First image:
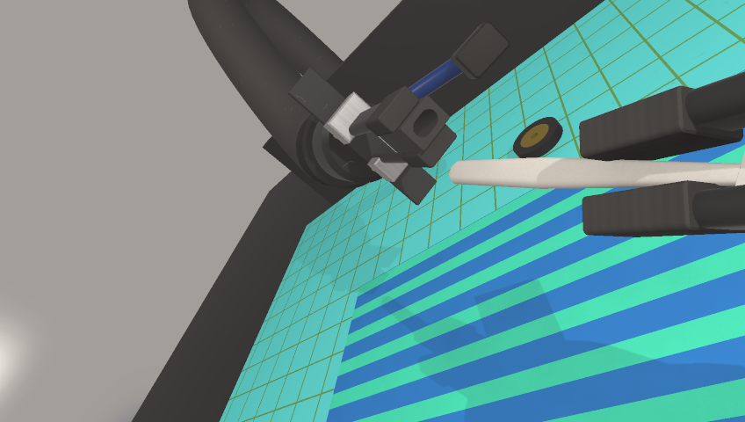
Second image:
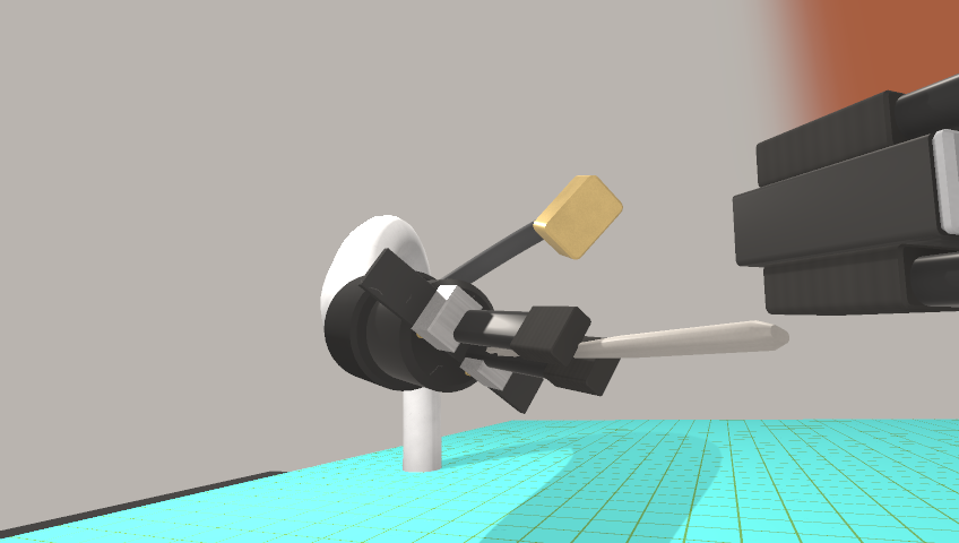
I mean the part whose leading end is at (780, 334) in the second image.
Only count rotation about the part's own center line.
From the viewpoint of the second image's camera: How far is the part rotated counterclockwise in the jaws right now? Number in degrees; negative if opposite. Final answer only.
12

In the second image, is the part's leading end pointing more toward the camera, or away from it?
toward
